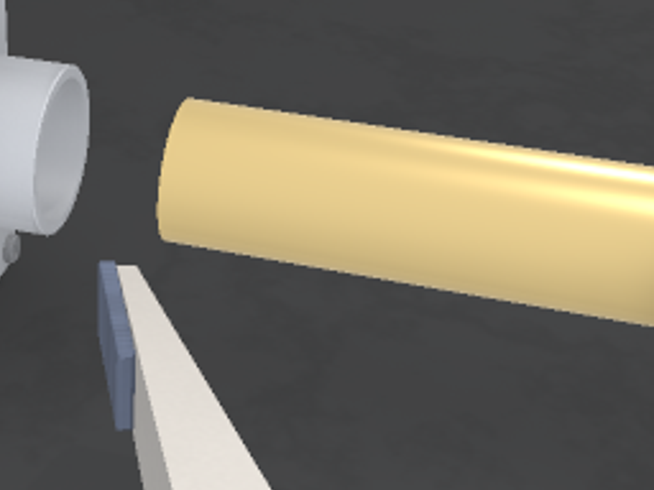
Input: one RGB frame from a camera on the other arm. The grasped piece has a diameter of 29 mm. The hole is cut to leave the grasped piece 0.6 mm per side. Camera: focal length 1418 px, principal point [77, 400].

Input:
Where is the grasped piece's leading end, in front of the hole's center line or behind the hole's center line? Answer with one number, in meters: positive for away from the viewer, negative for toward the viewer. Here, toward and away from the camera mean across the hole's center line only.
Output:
0.0000
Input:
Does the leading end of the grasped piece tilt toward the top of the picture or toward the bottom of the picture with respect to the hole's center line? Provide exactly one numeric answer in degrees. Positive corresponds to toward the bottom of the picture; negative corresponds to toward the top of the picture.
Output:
0
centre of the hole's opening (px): [62, 151]
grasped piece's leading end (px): [178, 170]
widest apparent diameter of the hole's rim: 147 px
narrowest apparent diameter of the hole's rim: 44 px
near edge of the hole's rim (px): [40, 147]
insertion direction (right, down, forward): [-0.94, -0.20, 0.26]
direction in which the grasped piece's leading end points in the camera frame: [-0.94, -0.20, 0.26]
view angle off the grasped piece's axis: 77°
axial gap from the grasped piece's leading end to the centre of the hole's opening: 0.0248 m
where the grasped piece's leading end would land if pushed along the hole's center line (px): [62, 151]
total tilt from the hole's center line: 0°
